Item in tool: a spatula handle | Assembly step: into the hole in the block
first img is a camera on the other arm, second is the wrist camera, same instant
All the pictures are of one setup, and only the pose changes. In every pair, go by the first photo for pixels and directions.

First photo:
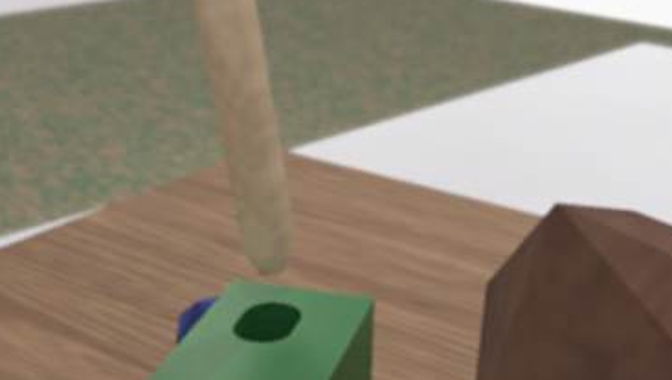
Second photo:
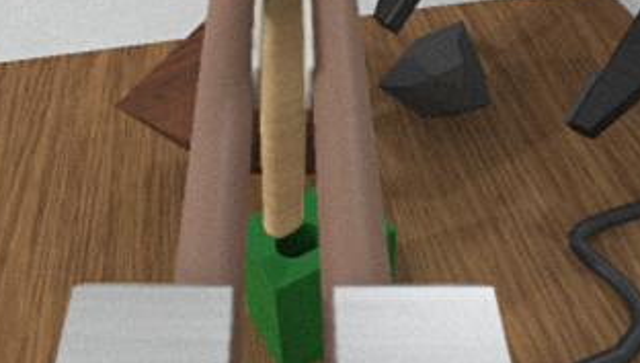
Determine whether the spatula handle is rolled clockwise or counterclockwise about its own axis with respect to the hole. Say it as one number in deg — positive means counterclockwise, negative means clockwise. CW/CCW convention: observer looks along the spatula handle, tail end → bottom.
-1
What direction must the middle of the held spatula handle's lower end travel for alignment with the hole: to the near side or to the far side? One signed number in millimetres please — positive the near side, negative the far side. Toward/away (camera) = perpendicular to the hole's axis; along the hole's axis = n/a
4.3
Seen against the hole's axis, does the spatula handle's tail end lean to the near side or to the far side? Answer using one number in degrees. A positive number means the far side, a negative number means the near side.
4
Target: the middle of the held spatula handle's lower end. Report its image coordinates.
(274, 267)

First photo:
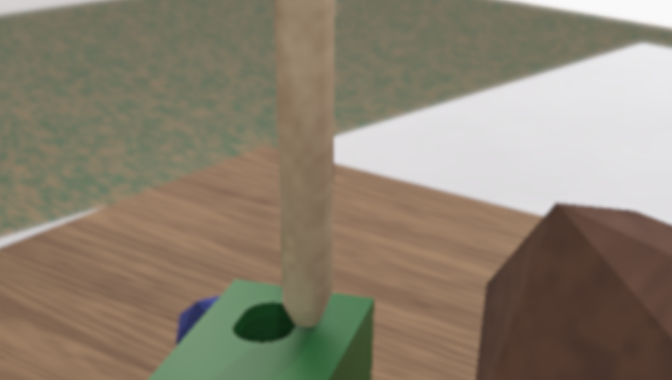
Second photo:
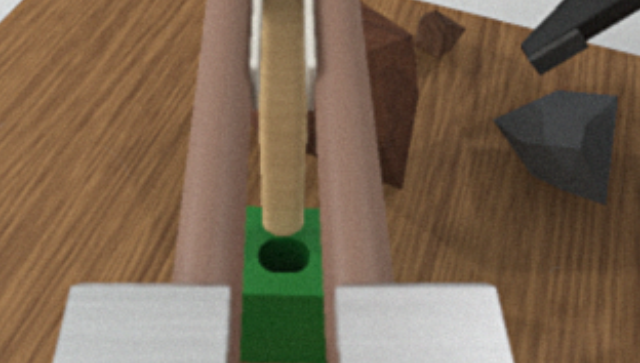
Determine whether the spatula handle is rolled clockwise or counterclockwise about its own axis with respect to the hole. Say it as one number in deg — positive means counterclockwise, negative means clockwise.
2
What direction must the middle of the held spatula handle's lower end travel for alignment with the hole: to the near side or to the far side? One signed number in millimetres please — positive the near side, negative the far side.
-1.9
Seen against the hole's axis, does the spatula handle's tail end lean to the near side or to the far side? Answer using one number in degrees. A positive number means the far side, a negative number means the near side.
0
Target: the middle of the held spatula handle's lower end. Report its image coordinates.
(308, 317)

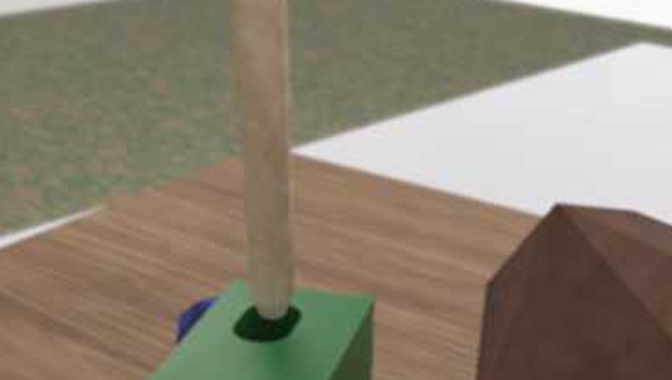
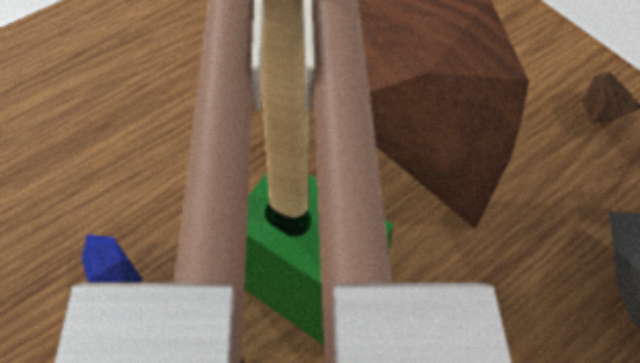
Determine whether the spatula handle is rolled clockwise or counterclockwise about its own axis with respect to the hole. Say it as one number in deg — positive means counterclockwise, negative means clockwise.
15
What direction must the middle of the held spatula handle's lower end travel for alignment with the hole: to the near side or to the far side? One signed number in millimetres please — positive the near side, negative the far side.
-0.1
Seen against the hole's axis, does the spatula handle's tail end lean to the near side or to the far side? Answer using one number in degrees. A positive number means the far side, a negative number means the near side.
-1
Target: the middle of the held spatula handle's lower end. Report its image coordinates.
(273, 308)

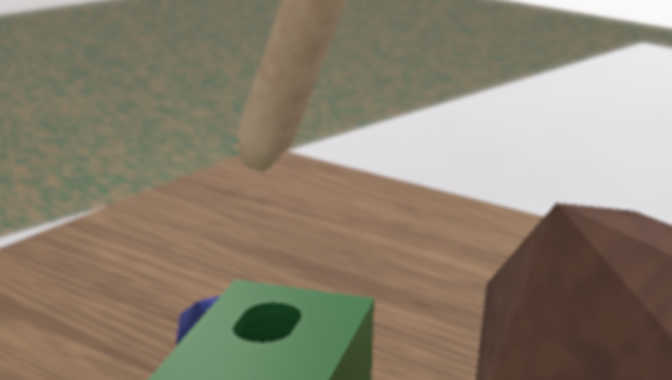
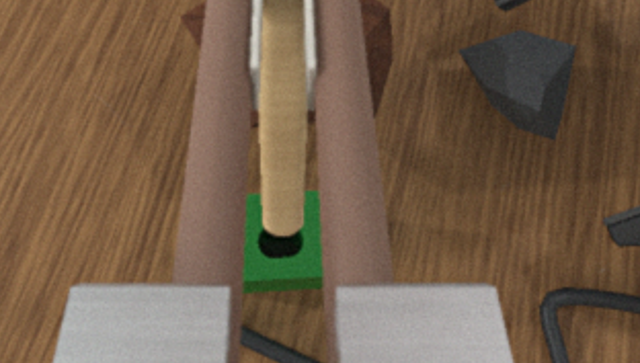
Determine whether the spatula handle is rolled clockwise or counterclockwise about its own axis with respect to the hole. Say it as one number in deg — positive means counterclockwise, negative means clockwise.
-2
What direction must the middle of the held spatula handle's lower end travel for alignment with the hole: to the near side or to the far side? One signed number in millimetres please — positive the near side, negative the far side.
0.2
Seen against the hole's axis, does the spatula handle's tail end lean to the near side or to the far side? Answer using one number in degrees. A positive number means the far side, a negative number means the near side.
-8
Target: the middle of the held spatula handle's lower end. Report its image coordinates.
(257, 160)

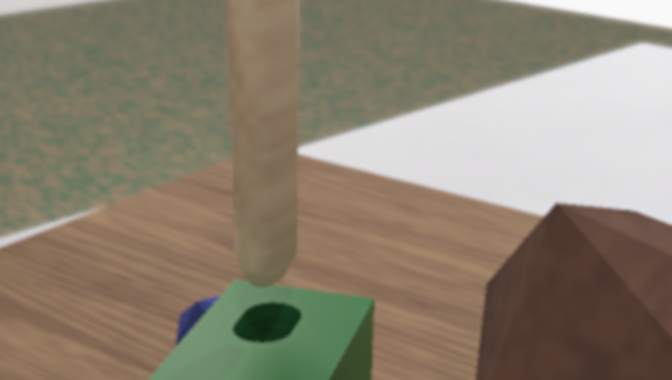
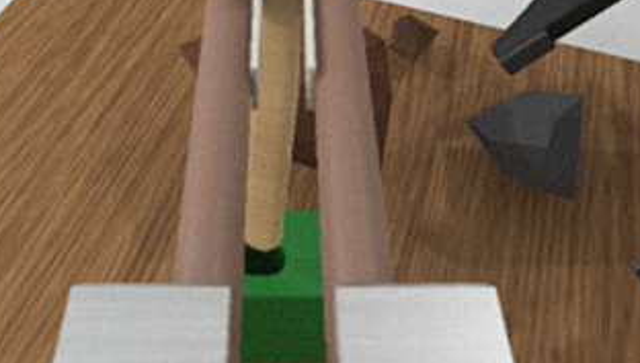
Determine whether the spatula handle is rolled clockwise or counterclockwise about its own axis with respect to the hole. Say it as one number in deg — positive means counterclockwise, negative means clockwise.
-18
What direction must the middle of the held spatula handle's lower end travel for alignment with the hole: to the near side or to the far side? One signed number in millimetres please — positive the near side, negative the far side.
0.0
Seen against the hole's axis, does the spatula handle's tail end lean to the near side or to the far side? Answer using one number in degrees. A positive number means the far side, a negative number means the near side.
-5
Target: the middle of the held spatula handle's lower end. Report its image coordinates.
(267, 277)
